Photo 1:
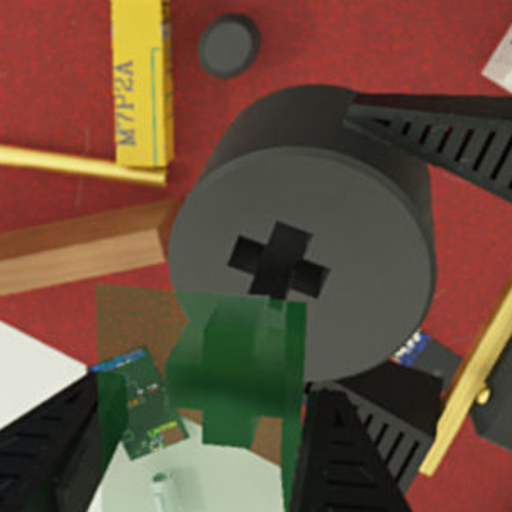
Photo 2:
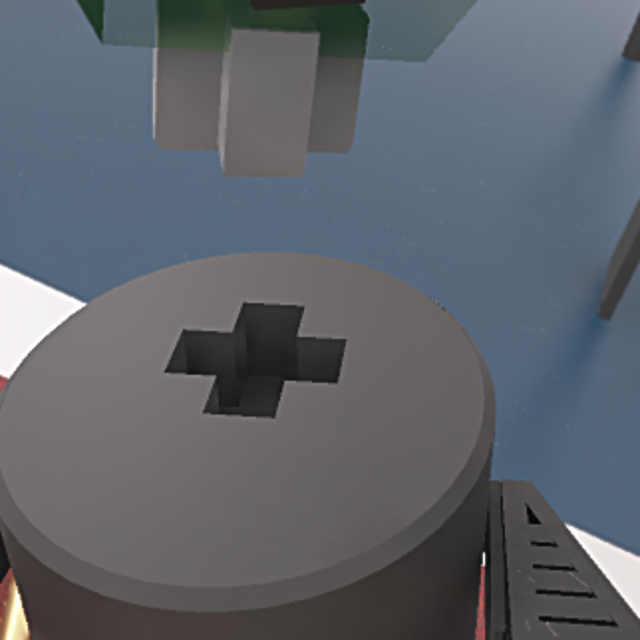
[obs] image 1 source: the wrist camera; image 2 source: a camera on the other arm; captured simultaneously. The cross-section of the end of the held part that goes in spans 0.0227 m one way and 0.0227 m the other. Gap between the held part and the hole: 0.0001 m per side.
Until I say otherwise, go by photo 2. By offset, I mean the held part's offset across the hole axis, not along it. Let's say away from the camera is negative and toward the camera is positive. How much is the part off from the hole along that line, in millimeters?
-2 mm
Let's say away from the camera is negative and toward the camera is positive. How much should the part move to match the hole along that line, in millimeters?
+2 mm
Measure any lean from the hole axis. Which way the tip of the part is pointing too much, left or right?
It points too much to the left.
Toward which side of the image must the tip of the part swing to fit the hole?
Right
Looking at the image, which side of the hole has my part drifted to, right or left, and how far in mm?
Right, 1 mm
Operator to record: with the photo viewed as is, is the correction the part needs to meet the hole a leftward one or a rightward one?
Leftward
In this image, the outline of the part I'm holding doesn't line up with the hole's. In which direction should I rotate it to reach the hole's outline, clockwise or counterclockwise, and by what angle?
Clockwise, 19°.
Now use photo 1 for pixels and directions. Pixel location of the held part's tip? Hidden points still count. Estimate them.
(246, 344)
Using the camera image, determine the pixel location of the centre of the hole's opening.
(278, 267)
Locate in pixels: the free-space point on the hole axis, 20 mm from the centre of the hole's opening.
(264, 316)
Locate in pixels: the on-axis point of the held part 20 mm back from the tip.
(222, 401)
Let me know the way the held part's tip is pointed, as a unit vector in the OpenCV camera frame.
[0.09, -0.25, 0.97]
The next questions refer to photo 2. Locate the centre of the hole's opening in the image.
(257, 355)
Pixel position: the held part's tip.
(251, 135)
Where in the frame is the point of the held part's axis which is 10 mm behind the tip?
(258, 56)
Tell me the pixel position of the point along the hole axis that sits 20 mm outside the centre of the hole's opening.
(248, 229)
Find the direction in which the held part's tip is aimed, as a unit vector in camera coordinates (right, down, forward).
[-0.15, 0.89, 0.44]
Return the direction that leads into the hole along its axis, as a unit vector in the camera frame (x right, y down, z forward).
[-0.03, 0.87, 0.49]
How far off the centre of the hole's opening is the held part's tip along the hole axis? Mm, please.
32 mm
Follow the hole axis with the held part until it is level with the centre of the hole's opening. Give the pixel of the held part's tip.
(265, 346)
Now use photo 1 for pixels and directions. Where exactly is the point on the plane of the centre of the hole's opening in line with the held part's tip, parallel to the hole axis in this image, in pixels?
(271, 262)
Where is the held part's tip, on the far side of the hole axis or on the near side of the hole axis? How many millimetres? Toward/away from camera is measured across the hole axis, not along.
1 mm to the near side
